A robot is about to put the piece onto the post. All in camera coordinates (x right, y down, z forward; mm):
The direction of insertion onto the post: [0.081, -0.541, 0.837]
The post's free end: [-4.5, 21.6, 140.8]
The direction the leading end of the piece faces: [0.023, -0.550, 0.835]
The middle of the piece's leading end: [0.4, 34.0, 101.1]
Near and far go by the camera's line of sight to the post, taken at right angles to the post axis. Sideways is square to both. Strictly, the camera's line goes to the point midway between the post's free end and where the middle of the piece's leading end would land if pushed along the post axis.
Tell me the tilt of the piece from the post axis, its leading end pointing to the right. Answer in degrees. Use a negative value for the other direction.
-3.3

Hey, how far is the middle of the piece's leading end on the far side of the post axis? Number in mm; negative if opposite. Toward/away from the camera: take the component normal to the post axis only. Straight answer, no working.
-12

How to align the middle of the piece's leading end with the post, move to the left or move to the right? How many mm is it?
7 mm left

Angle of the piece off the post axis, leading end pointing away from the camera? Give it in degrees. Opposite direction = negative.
-0.2
